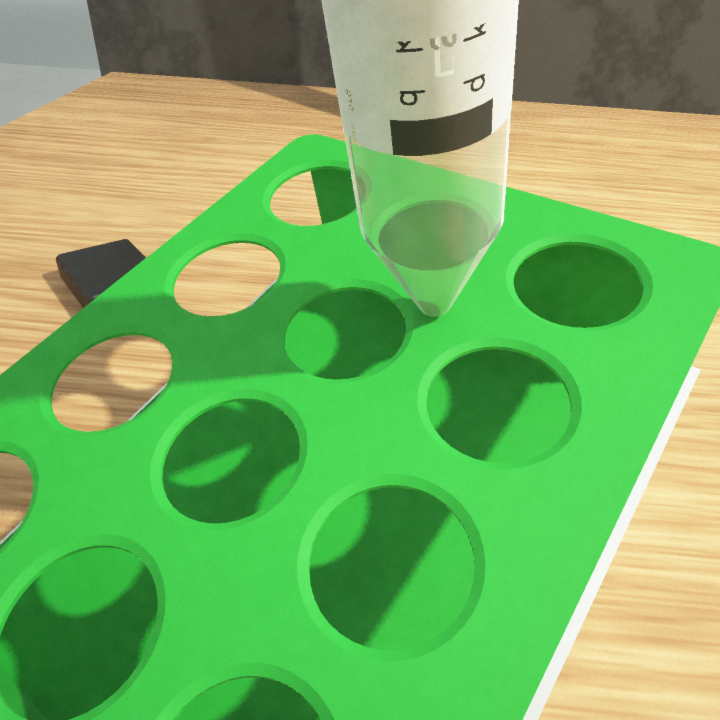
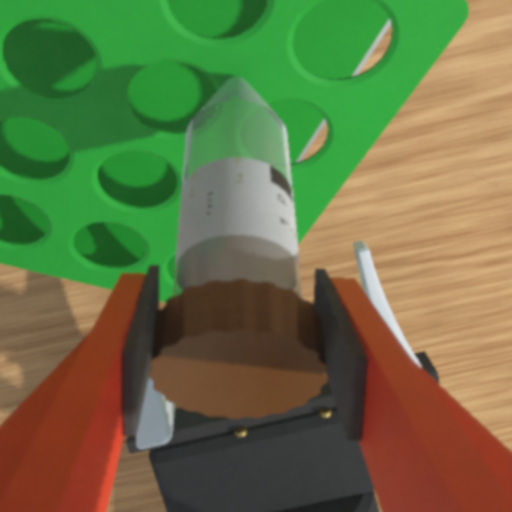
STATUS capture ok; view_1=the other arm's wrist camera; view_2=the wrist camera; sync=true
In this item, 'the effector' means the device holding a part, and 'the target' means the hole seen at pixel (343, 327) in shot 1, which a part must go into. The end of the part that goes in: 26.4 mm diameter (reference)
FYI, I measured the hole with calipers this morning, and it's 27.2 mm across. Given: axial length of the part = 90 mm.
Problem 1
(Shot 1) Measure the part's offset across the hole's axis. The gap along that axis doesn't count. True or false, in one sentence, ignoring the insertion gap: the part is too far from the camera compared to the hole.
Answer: True, it is too far from the camera.
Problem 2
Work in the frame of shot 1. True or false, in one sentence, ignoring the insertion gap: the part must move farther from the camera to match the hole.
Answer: False, it must not move farther from the camera.
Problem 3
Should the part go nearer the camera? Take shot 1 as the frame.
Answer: Yes
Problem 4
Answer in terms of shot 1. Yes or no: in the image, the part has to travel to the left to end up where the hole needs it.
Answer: Yes
